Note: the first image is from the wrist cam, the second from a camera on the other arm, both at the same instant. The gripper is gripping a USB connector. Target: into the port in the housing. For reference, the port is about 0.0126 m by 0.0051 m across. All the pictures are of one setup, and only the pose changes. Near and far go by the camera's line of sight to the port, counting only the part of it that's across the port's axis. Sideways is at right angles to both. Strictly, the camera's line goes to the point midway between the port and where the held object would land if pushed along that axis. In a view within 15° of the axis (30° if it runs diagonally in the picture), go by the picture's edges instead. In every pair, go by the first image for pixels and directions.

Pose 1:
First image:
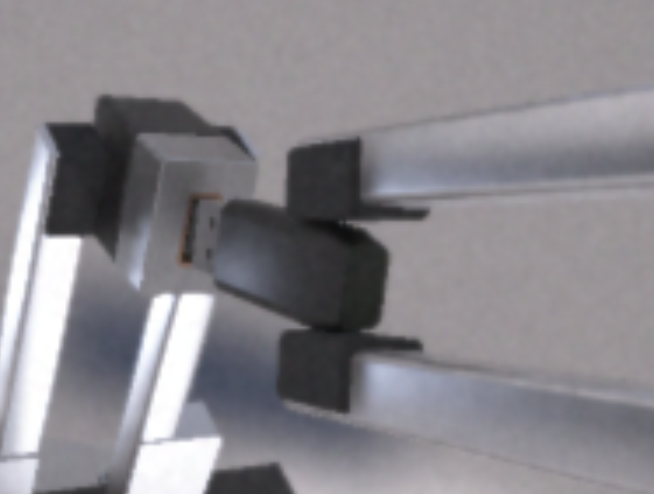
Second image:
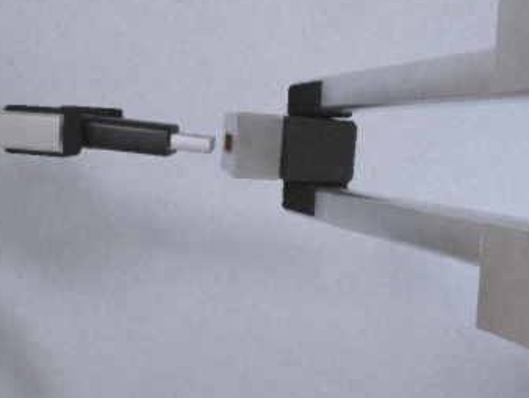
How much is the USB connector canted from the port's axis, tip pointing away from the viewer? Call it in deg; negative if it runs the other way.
+8
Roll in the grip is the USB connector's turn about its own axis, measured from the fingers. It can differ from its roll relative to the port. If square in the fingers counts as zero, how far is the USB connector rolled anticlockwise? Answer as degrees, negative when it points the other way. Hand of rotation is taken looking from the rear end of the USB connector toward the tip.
+1
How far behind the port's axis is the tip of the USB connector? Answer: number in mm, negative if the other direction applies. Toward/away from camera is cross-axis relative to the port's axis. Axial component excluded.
-1.5

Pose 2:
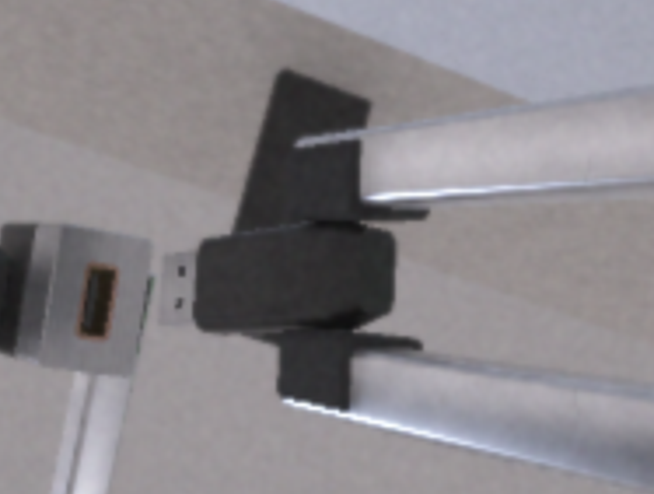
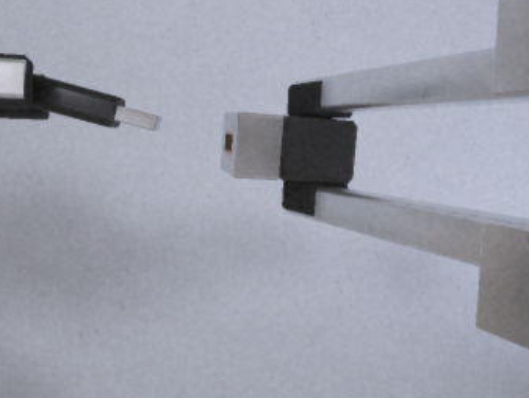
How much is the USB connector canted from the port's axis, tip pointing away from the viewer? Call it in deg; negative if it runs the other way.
-11
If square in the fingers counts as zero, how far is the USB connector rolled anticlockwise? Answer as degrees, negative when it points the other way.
-7
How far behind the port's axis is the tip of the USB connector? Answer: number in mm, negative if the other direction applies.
+4.2
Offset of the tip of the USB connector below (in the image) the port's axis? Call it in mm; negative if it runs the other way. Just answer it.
-3.6

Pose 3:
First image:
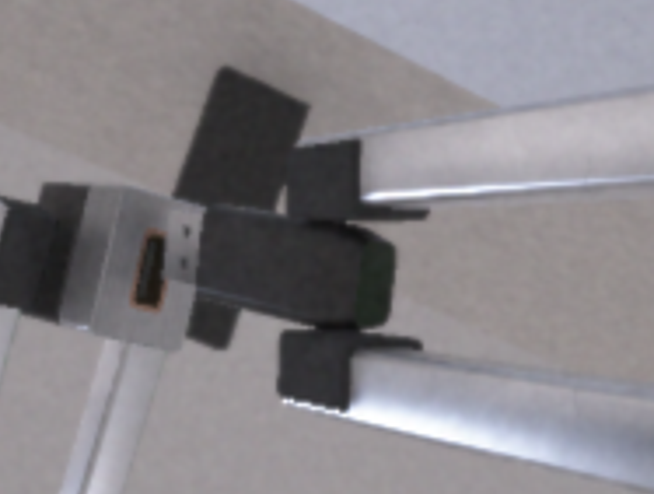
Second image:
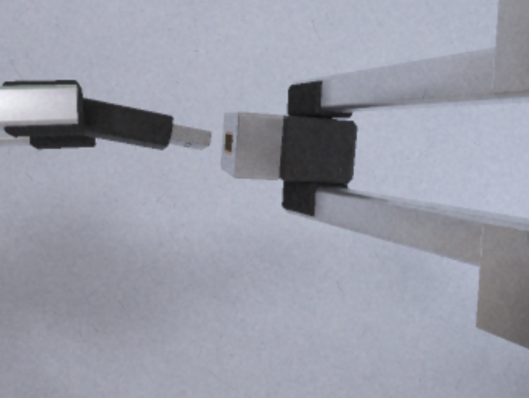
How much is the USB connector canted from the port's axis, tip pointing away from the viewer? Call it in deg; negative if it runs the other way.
-7
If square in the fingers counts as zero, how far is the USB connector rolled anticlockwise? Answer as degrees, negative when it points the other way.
+1
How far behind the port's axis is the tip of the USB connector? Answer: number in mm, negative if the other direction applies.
+0.4
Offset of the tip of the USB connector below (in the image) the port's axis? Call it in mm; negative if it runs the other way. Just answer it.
-5.1

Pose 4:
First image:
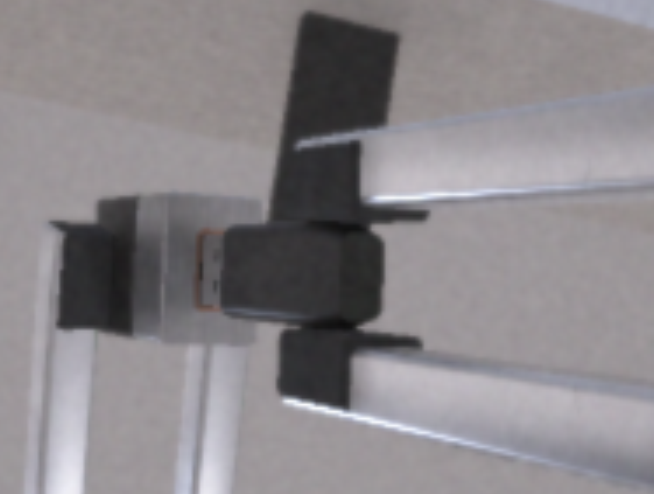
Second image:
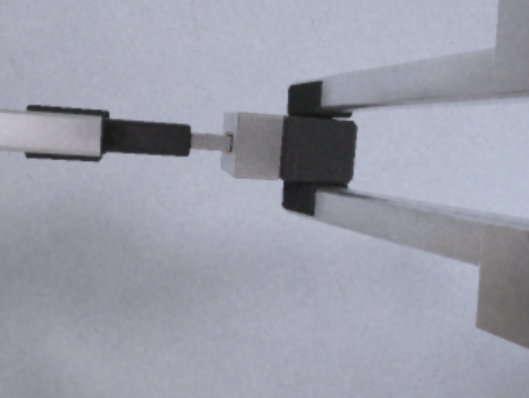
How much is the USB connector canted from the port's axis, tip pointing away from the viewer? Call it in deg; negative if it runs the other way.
0
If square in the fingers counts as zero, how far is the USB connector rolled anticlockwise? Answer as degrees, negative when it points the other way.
0
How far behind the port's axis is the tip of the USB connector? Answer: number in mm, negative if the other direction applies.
0.0
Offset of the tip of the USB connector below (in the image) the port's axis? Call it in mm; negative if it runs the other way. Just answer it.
0.0
